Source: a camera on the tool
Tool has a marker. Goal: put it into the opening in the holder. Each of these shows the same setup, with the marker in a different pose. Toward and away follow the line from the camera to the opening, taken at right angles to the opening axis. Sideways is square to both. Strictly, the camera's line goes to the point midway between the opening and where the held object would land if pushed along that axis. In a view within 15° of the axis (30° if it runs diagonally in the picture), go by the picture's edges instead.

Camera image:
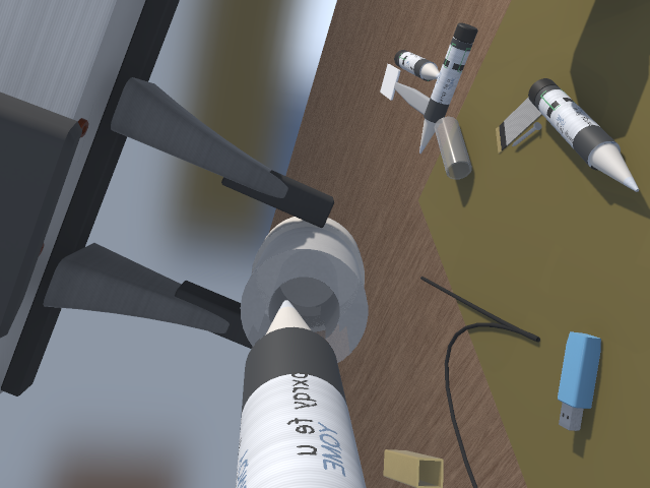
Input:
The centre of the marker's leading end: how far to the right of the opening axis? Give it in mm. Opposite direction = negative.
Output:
-4
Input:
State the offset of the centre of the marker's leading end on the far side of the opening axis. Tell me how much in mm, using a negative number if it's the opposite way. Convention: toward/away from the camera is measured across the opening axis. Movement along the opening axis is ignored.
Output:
-4
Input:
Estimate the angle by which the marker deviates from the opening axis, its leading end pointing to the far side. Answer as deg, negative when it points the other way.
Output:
-6
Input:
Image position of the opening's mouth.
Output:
(304, 311)
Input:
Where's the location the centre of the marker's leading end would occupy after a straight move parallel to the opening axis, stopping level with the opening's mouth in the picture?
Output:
(289, 292)
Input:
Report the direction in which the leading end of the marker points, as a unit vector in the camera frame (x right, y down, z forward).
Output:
[-0.09, -0.28, 0.96]
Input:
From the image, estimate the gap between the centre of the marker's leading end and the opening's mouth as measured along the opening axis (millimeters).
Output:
10

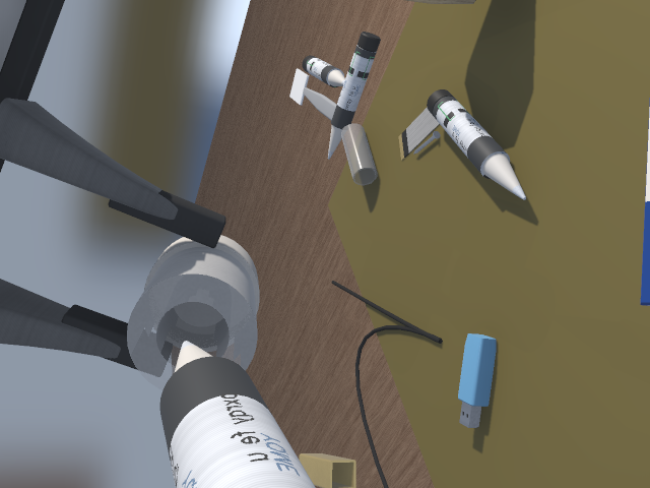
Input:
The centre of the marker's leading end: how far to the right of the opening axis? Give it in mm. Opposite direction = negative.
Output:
-1
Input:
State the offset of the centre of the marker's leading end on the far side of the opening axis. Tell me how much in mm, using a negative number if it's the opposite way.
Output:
-2
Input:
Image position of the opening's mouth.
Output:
(193, 336)
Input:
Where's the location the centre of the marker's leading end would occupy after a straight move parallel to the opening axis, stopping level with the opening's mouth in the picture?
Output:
(190, 327)
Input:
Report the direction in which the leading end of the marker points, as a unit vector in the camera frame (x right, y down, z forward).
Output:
[-0.33, -0.17, 0.93]
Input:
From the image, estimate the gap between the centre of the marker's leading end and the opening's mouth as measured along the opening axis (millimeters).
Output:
12

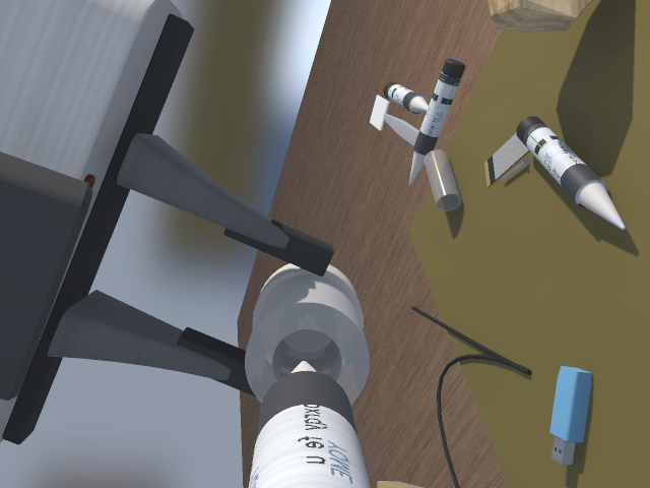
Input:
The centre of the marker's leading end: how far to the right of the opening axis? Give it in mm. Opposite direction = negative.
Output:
-1
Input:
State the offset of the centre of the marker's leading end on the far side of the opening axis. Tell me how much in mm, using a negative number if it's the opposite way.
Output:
-4
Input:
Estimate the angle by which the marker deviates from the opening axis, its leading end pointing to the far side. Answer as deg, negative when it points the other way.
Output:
2
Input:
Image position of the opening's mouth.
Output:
(307, 363)
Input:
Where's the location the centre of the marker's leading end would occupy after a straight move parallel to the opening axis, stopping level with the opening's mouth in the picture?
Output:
(304, 349)
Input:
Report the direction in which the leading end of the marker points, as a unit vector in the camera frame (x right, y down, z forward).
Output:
[-0.05, -0.10, 0.99]
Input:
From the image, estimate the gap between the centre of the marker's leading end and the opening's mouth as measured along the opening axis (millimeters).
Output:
11

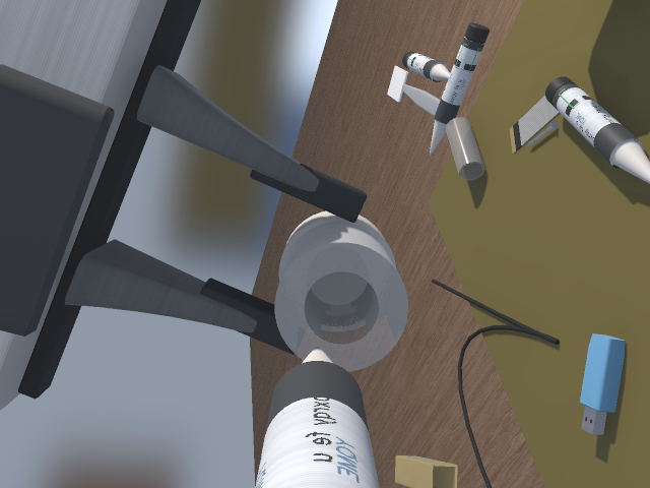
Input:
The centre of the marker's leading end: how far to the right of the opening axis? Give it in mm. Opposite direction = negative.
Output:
-6
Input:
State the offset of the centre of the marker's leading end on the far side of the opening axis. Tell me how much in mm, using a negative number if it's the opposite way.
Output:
9
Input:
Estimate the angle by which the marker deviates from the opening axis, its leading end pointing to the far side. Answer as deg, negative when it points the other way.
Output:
1
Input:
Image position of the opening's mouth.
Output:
(341, 308)
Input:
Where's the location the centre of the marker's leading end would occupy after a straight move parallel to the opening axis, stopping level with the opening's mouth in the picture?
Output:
(317, 345)
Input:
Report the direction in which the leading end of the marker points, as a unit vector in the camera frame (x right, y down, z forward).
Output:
[-0.01, -0.14, 0.99]
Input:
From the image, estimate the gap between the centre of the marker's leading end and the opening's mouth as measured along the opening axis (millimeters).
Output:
3

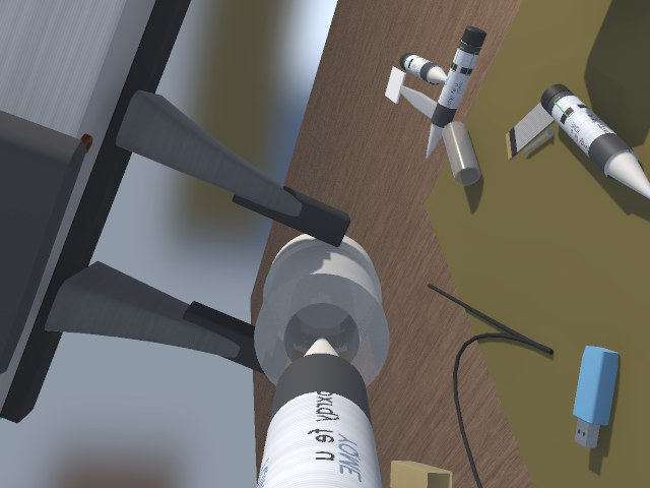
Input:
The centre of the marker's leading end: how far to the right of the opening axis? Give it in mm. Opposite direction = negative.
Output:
0
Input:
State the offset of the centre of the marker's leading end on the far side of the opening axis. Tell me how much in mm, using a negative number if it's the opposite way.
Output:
0
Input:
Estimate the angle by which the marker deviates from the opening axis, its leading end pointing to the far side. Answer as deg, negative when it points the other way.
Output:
0
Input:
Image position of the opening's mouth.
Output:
(321, 339)
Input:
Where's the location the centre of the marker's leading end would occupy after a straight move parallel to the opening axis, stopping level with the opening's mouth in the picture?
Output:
(321, 339)
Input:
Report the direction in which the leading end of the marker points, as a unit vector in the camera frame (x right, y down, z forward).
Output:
[0.00, -0.17, 0.98]
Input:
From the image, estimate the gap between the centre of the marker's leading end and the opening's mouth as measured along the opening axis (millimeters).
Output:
0

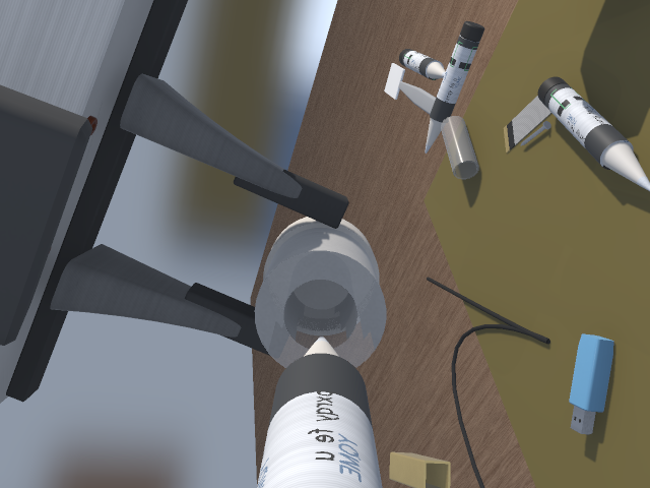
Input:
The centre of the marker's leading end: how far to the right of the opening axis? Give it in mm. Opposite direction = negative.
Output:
0
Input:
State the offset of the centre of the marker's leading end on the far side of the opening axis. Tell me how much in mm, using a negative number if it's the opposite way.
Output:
4
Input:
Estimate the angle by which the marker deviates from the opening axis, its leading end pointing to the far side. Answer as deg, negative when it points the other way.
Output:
0
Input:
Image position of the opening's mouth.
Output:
(320, 315)
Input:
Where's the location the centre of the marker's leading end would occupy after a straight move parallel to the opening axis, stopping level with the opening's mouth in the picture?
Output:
(321, 333)
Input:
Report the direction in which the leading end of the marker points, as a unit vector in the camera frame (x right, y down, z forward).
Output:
[0.00, -0.17, 0.98]
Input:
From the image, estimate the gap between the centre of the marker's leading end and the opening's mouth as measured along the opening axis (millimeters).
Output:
5

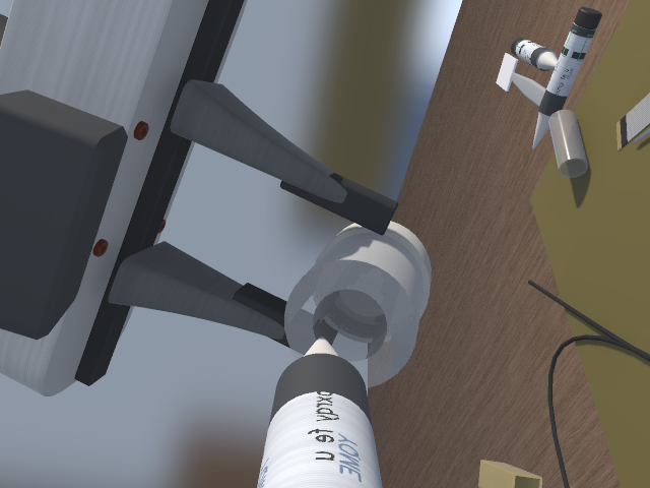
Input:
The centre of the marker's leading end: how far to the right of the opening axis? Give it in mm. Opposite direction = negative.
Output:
-4
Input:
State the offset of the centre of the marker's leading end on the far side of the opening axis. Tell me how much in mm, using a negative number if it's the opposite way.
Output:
5
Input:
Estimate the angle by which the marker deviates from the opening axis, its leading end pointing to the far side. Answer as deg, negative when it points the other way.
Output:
6
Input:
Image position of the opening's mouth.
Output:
(349, 325)
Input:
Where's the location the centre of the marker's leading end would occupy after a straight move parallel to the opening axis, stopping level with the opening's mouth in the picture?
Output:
(324, 336)
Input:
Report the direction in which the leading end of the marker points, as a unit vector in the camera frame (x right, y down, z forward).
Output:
[0.00, -0.17, 0.98]
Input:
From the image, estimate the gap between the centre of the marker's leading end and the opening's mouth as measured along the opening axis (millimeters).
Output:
3

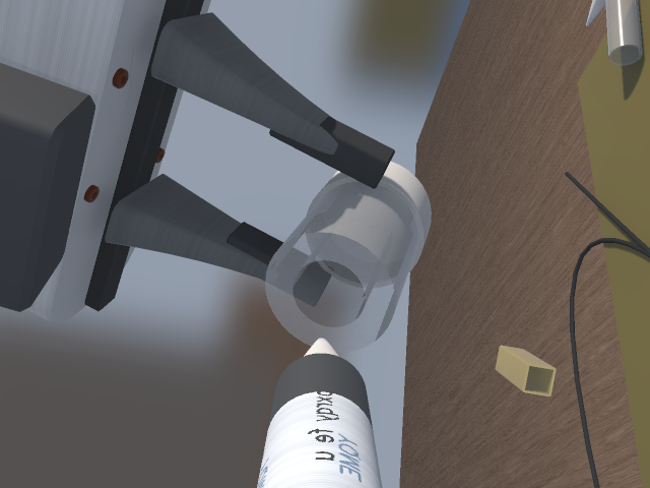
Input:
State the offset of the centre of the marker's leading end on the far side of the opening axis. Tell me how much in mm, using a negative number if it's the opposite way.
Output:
8
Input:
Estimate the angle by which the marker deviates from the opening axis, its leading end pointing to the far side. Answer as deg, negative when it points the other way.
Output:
20
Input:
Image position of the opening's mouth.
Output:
(328, 294)
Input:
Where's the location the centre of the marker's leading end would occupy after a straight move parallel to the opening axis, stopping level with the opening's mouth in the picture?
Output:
(328, 327)
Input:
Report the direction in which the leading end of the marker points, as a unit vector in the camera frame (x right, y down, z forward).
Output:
[0.00, -0.17, 0.98]
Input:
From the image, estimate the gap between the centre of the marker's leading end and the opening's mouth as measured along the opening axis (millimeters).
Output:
5
